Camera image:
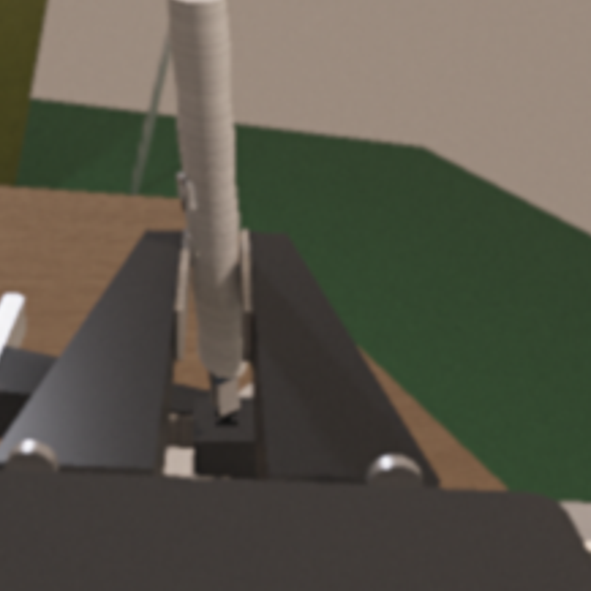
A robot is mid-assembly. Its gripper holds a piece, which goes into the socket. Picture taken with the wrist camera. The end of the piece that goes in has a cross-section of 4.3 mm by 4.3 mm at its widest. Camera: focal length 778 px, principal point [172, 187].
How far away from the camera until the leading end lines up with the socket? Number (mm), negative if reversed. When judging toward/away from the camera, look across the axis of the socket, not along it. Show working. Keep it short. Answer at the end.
Leading end at [225, 405], socket at [226, 418]
Gap along the axis ≈ 10.6 mm
Pushed straight in, it lands at [227, 445]
Its miss has a component of 27.7 px closer to the camera
Scale that way ≈ 3.3 px/mm
Offset = 27.7 / 3.3 = 8.4 mm
=> 8.4
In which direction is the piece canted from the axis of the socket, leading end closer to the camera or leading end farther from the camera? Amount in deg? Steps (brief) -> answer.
If it were straight, the piece would be seen about 50° from end-on
It's seen about 44° from end-on
Its tail end leans 50 - 44 = 6° closer to the camera, so its leading end points farther from the camera
=> Farther, 6°
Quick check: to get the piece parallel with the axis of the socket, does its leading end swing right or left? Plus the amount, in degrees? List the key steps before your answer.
Leading end at [225, 405]
50 mm back along its center line: [209, 194]
If it were straight, that would be at [211, 180]
The difference has a component of 2.3 px left
At about 5.8 px/mm, that's 2.3 / 5.8 = 0.4 mm
Its tail end leans asin(0.4 / 50) = 0° that way
=> 0°
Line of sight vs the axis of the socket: 49°
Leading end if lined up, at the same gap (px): [223, 379]
